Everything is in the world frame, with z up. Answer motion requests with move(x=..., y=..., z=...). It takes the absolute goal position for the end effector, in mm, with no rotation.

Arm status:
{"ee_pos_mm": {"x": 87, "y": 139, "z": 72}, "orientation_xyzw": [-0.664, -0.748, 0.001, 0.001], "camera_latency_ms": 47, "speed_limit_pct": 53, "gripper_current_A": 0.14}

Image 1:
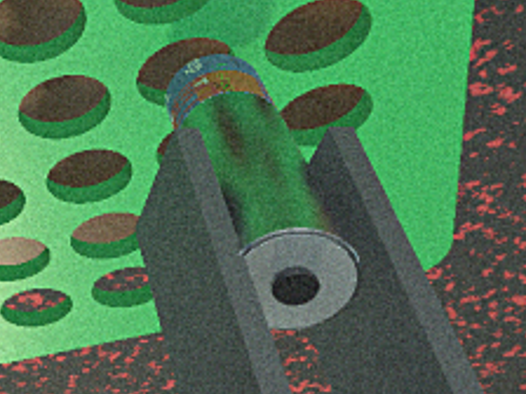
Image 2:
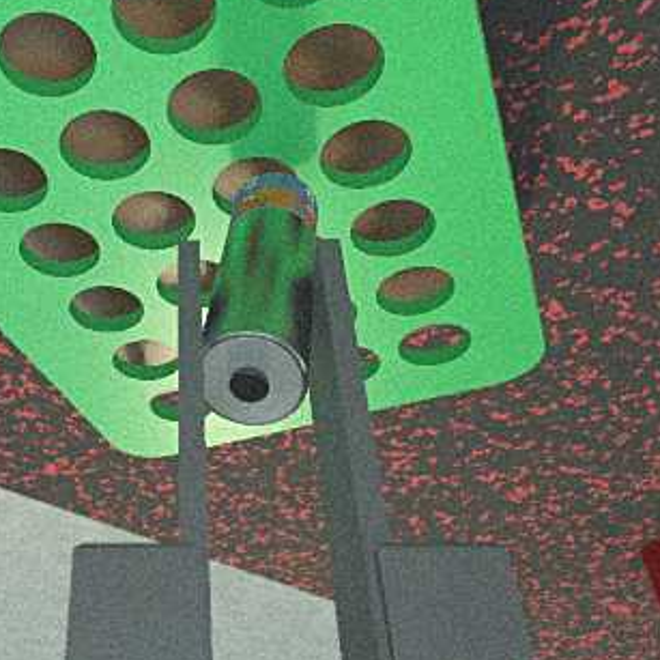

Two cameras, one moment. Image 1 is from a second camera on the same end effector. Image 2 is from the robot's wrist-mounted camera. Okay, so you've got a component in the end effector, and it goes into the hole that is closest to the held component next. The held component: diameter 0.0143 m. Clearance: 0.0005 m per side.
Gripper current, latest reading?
0.14 A

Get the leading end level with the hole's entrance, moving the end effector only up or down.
move(x=87, y=139, z=67)

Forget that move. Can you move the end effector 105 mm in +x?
move(x=192, y=139, z=72)
